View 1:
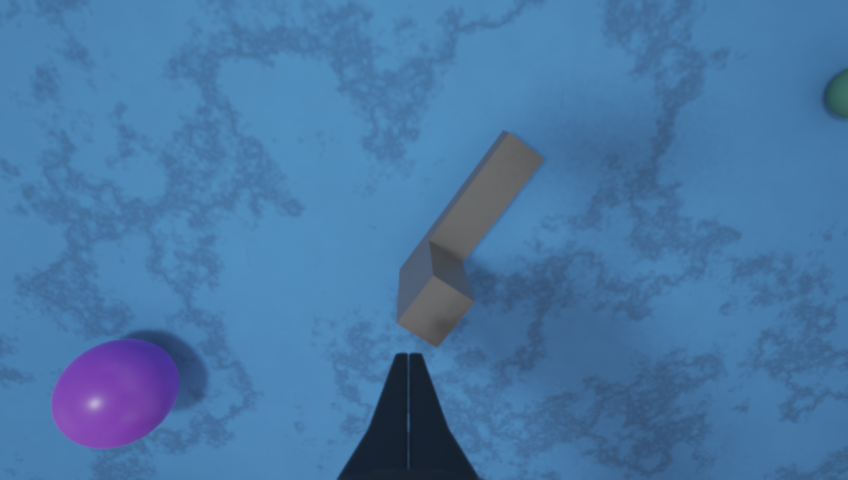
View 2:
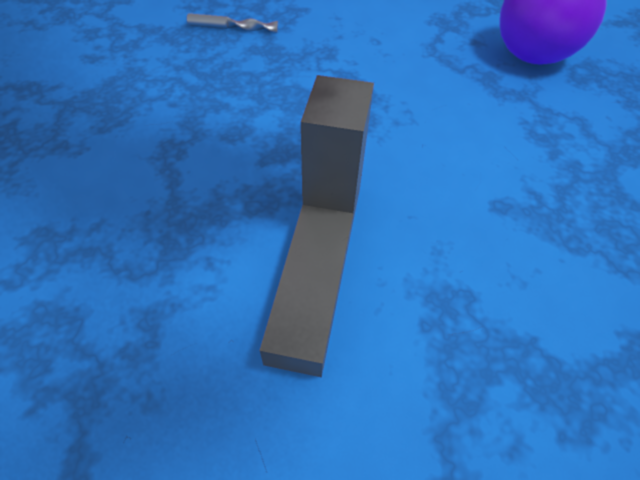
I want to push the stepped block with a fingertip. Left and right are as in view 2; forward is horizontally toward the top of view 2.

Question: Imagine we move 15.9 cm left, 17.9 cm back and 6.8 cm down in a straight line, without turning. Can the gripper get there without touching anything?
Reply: Yes.
